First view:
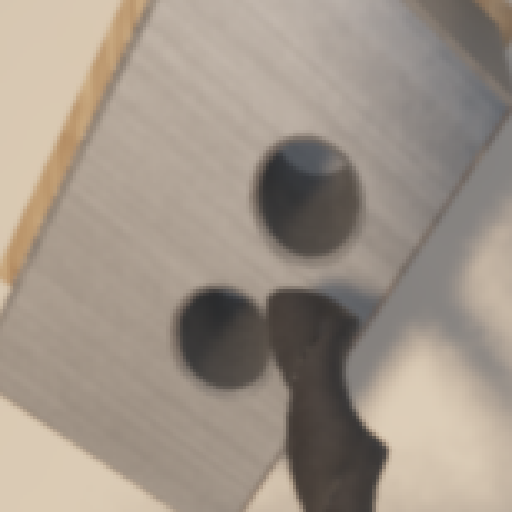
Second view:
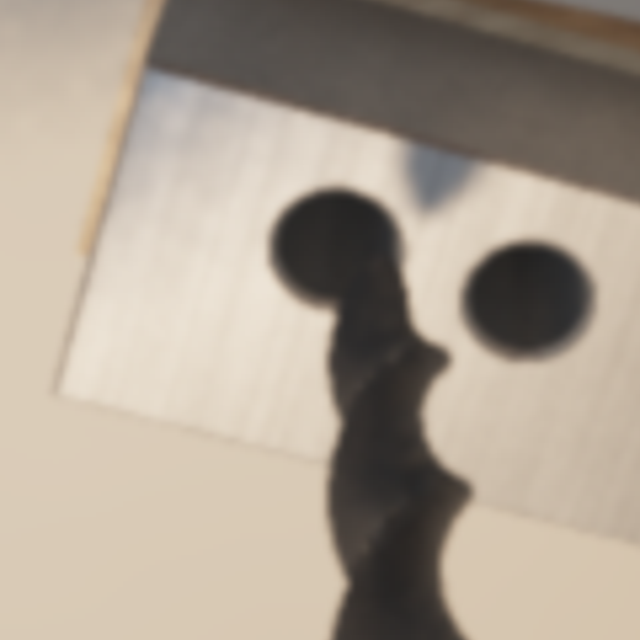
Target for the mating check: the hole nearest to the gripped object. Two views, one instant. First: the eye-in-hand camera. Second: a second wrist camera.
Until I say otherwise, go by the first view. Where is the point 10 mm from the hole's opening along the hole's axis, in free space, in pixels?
(304, 242)
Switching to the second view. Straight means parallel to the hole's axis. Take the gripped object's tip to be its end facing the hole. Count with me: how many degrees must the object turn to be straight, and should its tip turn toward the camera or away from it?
8 degrees, toward the camera.
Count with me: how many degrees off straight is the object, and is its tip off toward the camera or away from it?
8 degrees, away from the camera.
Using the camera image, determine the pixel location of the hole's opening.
(336, 249)
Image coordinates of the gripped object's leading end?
(385, 310)
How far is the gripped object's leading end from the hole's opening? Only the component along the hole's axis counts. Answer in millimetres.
14 mm
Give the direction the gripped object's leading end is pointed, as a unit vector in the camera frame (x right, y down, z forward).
[-0.07, -0.21, 0.98]
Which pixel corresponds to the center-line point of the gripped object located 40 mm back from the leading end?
(407, 577)
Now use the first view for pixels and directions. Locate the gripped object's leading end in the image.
(311, 313)
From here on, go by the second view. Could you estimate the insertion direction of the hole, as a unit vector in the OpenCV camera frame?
[-0.03, -0.34, 0.94]
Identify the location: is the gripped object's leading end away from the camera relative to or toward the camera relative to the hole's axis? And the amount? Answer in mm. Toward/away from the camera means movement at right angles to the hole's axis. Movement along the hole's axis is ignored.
Toward, 2 mm
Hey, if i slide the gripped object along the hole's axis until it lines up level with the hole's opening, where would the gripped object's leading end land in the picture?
(388, 227)
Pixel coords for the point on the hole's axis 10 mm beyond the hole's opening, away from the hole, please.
(331, 311)
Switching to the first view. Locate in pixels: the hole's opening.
(308, 203)
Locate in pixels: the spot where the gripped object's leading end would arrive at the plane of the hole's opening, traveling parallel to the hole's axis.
(315, 256)
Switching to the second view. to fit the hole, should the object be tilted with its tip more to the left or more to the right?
right
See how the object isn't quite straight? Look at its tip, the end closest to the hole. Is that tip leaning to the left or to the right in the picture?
Left
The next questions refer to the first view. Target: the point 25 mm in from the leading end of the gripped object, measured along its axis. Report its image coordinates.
(341, 471)
